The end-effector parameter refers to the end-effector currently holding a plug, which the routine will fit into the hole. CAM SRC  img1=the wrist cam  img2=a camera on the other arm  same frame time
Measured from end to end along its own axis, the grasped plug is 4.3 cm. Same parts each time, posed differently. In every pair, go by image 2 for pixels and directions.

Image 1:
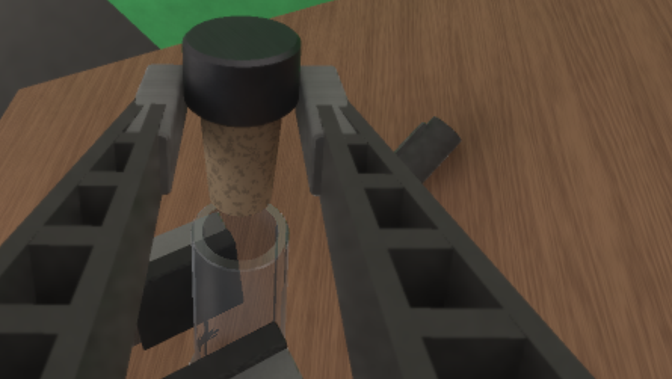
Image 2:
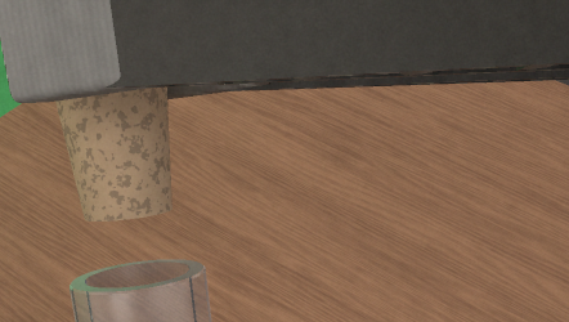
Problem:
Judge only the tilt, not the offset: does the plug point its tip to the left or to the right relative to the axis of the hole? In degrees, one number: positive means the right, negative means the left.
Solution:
0
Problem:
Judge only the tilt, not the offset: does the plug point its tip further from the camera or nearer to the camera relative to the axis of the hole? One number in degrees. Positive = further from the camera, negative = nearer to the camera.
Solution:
0
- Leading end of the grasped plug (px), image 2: (128, 214)
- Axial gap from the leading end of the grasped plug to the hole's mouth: 11.2 mm

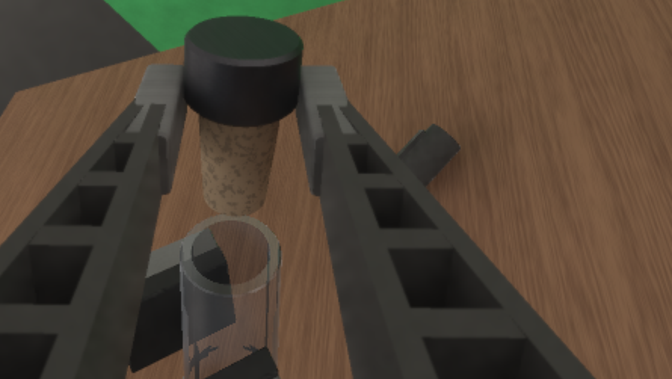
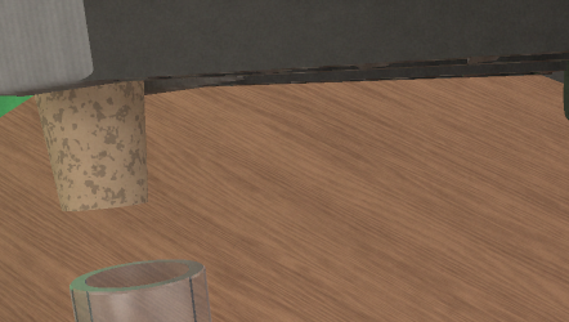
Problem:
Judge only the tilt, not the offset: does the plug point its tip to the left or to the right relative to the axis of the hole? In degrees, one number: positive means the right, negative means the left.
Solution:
-1
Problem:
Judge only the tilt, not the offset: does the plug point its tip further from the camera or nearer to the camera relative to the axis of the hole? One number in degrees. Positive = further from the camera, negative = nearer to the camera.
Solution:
-3
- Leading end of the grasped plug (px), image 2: (105, 206)
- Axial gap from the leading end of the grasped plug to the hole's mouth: 12.8 mm

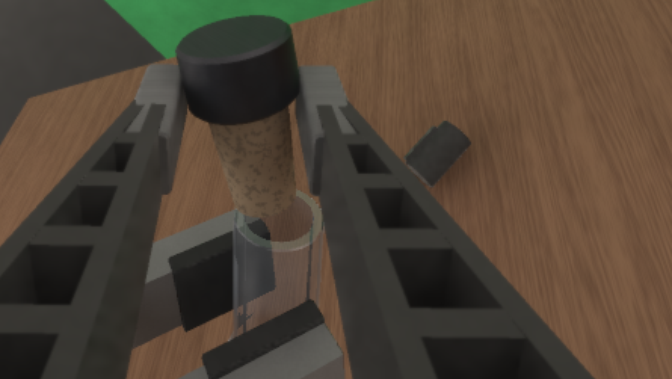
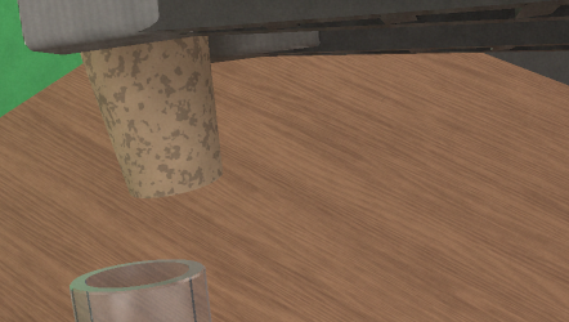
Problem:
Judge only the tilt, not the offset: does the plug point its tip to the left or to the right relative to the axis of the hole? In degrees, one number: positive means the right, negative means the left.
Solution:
6
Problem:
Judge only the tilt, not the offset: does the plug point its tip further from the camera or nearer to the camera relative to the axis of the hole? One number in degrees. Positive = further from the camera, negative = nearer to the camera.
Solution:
9
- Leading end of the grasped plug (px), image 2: (176, 182)
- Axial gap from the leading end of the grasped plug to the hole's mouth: 16.5 mm

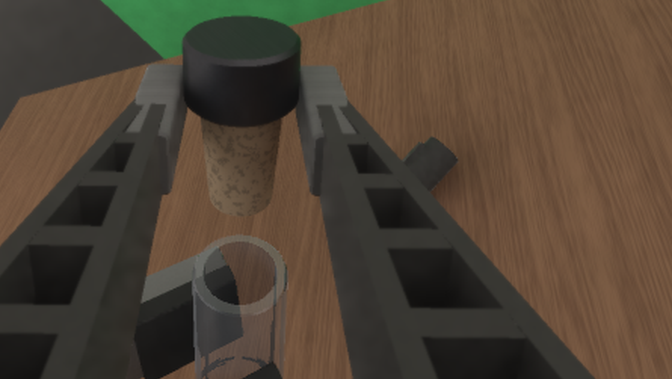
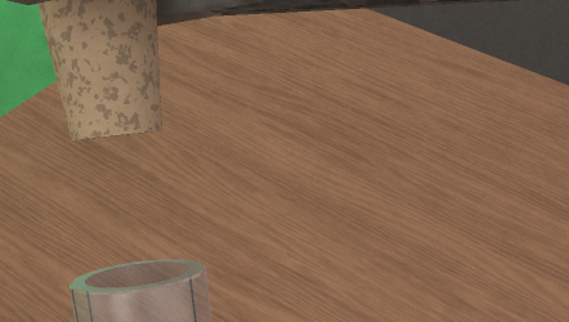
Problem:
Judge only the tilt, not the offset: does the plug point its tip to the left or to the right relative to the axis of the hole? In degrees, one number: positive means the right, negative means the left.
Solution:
0
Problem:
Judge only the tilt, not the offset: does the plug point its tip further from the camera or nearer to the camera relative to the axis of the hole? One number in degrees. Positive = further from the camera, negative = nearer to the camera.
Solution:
0
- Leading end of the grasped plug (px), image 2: (117, 135)
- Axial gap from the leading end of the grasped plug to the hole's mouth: 25.0 mm
